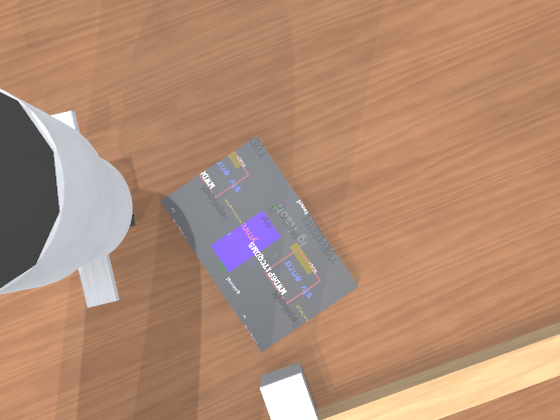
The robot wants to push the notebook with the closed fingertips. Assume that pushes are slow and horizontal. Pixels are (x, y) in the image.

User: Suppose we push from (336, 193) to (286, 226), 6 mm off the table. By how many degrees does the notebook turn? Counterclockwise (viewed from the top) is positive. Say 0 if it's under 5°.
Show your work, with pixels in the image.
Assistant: In the image, it goes mostly left.
The center of mass is at (259, 243).
The push's line passes through the center of mass.
Pushing left, through the center of mass, slides it with almost no turn.
Answer: 0
